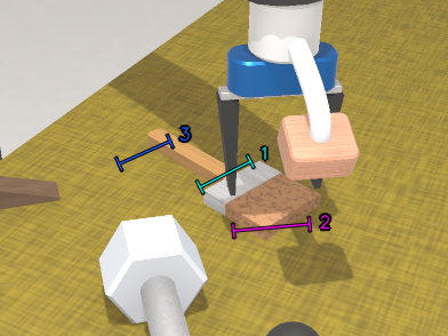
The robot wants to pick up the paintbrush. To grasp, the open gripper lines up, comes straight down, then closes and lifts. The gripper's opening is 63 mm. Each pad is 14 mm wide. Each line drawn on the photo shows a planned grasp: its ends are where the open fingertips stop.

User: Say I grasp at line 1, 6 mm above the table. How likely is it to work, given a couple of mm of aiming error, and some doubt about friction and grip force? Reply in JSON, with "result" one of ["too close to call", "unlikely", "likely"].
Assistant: {"result": "likely"}
